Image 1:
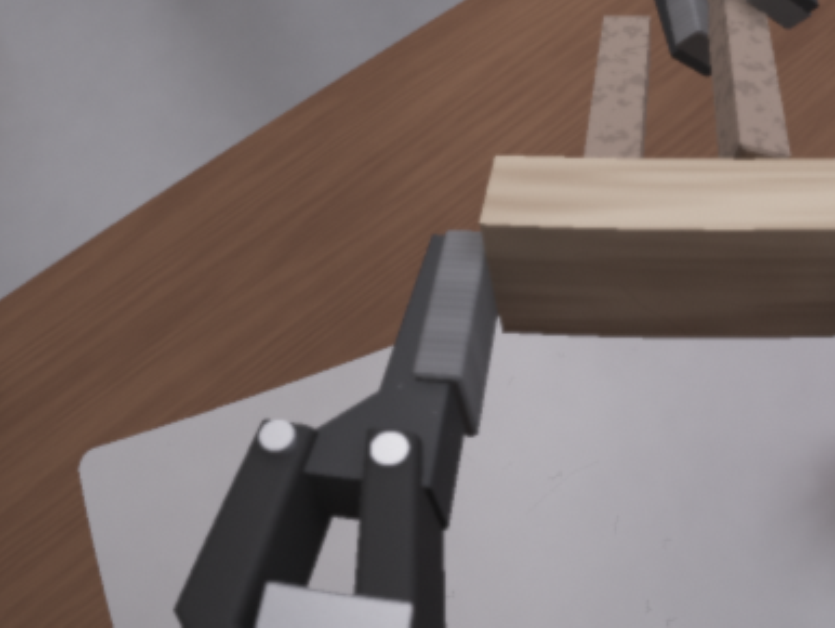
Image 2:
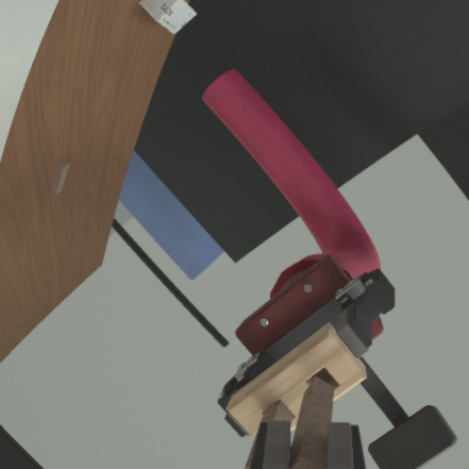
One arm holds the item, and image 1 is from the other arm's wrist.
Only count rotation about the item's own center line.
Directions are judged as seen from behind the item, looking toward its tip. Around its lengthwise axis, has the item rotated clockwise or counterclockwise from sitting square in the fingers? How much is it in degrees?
29° clockwise
